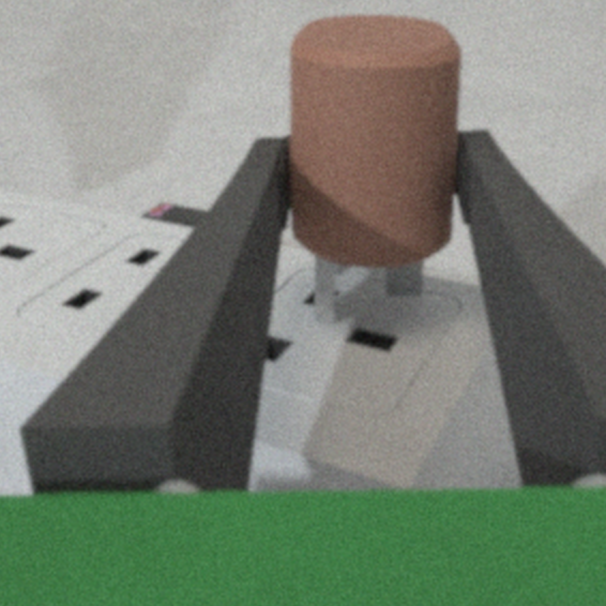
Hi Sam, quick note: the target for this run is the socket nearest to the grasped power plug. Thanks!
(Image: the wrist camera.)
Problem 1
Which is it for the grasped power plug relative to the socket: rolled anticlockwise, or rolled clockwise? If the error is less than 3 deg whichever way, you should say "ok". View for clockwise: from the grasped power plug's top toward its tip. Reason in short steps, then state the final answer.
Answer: Across its tip, its midline runs from (317, 290) to (421, 292)
Matched to the socket, that would run from (323, 280) to (418, 303)
So it's rolled about 24° anticlockwise
Answer: anticlockwise

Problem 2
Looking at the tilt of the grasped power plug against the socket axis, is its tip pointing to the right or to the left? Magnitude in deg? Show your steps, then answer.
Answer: Tip at (369, 291)
50 mm back along its center line: (374, 72)
If it were straight, that would be at (365, 74)
The difference has a component of 8.6 px to the right
At about 4.9 px/mm, that's 8.6 / 4.9 = 1.8 mm
Its top leans asin(1.8 / 50) = 2° that way, so its tip points to the left
Answer: 2 deg left

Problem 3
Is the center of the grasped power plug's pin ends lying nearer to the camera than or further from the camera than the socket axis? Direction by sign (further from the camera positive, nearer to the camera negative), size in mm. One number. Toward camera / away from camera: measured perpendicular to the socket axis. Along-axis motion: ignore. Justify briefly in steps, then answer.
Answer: Tip at (369, 291), socket at (338, 331)
Gap along the axis ≈ 0.6 mm
Pushed straight in, it lands at (369, 294)
Its miss has a component of 36.9 px further from the camera
Scale that way ≈ 2.45 px/mm
Offset = 36.9 / 2.45 = 15.1 mm
Answer: 15.1
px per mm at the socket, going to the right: 4.9
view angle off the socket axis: 58 deg
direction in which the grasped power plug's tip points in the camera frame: [0.00, 0.95, 0.30]
